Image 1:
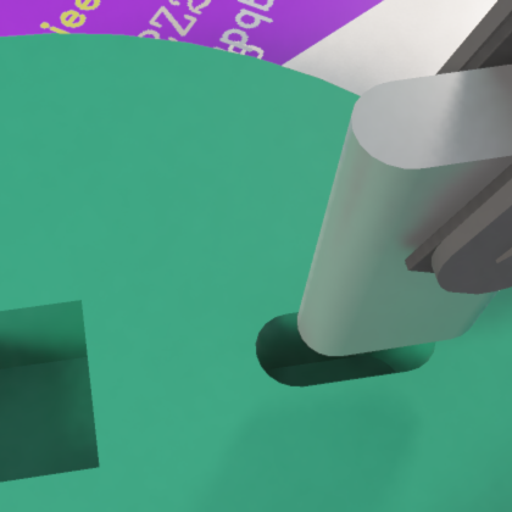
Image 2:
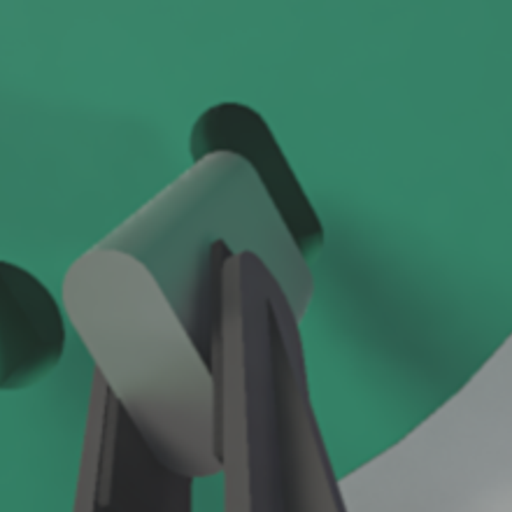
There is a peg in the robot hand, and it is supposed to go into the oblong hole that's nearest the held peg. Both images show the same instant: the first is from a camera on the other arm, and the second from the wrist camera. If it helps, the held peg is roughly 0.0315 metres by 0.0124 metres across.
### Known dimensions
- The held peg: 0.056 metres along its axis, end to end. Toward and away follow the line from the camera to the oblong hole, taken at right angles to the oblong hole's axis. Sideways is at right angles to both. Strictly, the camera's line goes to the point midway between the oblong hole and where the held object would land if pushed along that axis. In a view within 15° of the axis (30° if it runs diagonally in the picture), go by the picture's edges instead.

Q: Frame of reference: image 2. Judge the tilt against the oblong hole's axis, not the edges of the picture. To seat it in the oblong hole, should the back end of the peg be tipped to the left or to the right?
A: right
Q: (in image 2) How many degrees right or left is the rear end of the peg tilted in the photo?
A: 2.7° left.
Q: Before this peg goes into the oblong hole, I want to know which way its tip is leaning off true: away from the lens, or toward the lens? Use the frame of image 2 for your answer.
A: Toward the lens
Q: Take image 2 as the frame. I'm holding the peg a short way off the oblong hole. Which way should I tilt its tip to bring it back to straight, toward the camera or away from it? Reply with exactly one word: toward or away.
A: away
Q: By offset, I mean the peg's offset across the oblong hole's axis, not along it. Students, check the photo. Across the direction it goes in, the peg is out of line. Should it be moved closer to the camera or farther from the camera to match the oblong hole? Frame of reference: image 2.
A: Closer
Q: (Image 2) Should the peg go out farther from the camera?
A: No
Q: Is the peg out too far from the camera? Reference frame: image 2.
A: Yes
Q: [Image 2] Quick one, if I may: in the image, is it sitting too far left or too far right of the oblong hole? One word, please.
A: right
